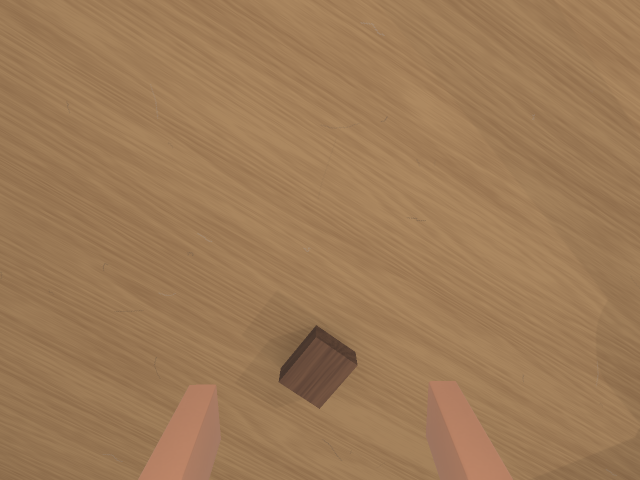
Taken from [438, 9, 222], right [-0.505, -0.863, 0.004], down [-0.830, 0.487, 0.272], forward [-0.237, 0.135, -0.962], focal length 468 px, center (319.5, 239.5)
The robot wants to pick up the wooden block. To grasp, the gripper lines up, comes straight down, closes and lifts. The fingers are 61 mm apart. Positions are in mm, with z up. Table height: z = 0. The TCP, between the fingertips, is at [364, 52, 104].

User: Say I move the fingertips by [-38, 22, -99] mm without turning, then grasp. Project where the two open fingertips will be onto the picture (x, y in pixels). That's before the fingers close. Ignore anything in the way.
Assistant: [263, 366] and [380, 364]

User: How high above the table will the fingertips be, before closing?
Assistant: 6 mm

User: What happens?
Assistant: It's held firmly, and lifts cleanly.

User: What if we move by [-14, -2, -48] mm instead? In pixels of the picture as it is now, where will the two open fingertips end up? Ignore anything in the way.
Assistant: [268, 360] and [421, 358]

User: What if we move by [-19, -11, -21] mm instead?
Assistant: [288, 402] and [466, 399]

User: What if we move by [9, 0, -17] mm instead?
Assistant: [213, 358] and [402, 355]
